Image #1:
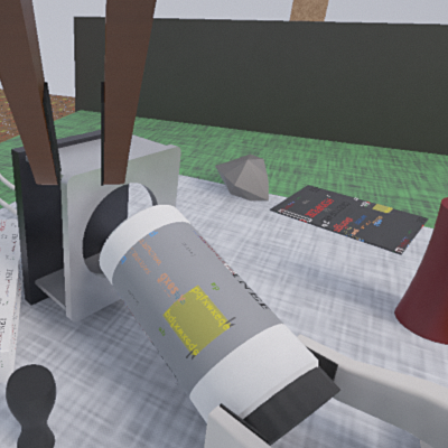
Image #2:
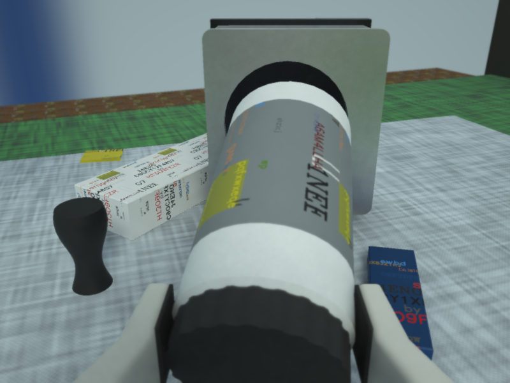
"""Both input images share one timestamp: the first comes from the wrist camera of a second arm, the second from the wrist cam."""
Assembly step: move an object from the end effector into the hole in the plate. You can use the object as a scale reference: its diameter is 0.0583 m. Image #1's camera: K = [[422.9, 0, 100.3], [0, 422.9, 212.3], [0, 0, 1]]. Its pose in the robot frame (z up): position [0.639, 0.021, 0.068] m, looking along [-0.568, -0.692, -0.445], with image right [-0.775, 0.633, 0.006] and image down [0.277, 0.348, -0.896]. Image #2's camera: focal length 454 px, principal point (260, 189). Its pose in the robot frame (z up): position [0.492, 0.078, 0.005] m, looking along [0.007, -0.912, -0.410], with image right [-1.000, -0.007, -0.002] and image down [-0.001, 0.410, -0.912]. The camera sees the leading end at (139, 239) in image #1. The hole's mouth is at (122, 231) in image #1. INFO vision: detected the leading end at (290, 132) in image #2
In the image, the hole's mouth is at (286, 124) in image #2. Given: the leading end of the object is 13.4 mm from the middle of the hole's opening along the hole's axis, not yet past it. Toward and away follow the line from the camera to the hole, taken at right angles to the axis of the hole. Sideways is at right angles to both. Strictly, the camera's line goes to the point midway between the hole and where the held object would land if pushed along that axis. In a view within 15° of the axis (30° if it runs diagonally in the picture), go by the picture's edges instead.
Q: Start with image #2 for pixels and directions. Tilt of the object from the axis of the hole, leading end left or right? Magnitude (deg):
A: Right, 10°
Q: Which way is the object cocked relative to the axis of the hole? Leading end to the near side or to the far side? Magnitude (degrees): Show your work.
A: Leading end at (290, 132)
50 mm back along its center line: (279, 204)
If it were straight, that would be at (296, 170)
The difference has a component of 33.3 px to the far side
At about 2.28 px/mm, that's 33.3 / 2.28 = 14.6 mm
Its rear end leans asin(14.6 / 50) = 17° that way, so its leading end points to the near side
Answer: Near side, 17°
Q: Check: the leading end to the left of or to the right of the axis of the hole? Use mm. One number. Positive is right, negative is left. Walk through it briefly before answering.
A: Leading end at (290, 132), hole at (286, 124)
Gap along the axis ≈ 13.4 mm
Pushed straight in, it lands at (288, 124)
Its miss has a component of 2.7 px right
Scale that way ≈ 1.94 px/mm
Offset = 2.7 / 1.94 = 1.4 mm
Answer: 1.4
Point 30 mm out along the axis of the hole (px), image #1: (157, 251)
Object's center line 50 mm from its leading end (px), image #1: (190, 303)
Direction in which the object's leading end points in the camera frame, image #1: [-0.50, -0.65, 0.58]
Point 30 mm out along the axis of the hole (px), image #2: (288, 143)
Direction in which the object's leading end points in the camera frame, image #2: [0.13, -0.68, 0.72]
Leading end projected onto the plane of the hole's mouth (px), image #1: (124, 231)
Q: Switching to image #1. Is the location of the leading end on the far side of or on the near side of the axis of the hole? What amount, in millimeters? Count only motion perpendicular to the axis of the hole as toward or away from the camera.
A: Far side, 1.1 mm
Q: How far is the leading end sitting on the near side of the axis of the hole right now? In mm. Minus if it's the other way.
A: -1.1
